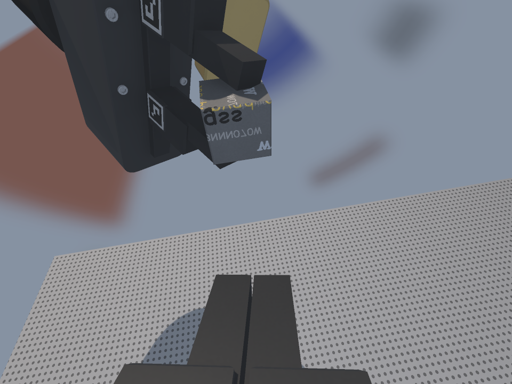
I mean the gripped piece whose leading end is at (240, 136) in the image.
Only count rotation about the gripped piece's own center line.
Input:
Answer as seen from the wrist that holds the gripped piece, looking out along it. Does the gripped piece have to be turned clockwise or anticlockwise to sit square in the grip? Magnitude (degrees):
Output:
18° anticlockwise

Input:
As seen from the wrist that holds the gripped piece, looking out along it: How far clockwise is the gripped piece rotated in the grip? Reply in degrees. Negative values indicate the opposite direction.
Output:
18

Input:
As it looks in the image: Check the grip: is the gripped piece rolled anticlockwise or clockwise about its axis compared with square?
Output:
Anticlockwise
